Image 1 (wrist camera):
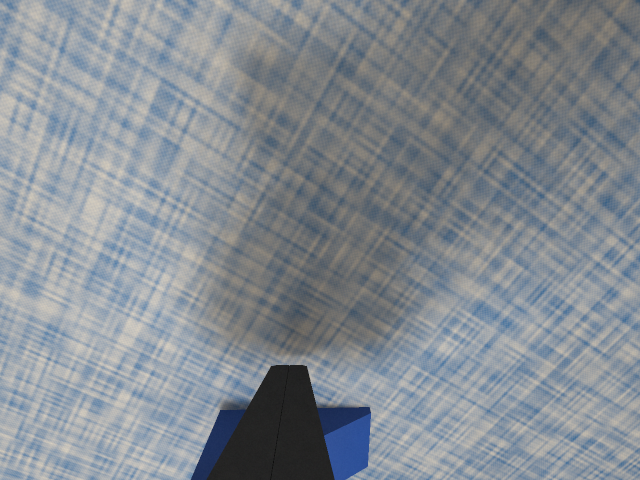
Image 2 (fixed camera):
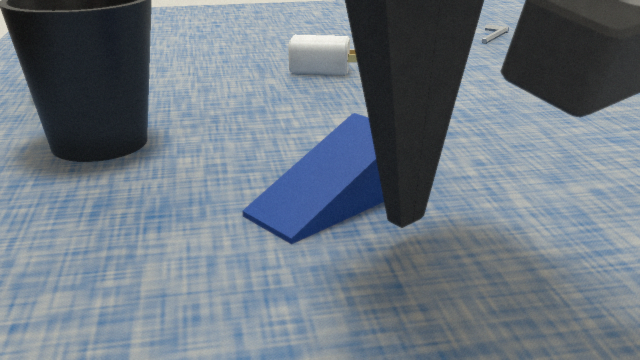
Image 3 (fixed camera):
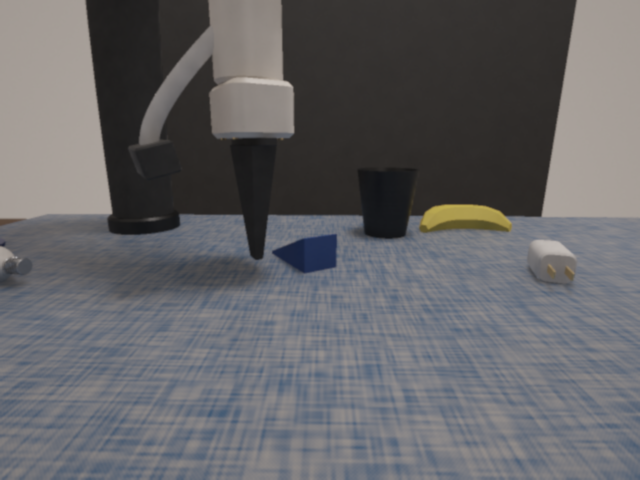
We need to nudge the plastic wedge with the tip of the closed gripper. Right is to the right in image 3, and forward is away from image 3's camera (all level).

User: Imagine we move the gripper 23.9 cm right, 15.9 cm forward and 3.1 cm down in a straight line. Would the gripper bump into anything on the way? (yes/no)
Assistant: yes
